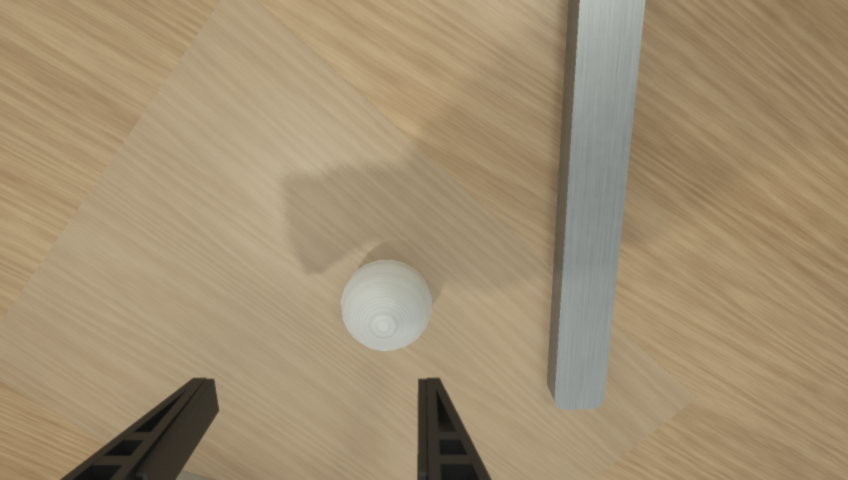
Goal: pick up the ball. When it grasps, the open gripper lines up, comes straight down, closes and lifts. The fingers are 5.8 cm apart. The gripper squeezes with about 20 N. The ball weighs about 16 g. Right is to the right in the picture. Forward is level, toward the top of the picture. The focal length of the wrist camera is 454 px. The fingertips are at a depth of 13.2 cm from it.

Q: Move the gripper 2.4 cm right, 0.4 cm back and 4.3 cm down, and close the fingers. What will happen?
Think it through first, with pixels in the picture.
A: Open fingertips: (329, 332) and (480, 332)
Their height above the table: 3.2 cm
Way in: clear.
The fingers overlap it by 0.4 cm from their tips.
They meet a corner or a slope.
That's too steep for friction to hold.
Answer: It slips out of the fingers as they lift.

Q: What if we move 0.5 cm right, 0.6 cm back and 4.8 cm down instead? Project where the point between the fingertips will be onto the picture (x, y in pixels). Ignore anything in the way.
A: (357, 331)

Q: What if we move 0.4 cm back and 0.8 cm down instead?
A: (324, 389)
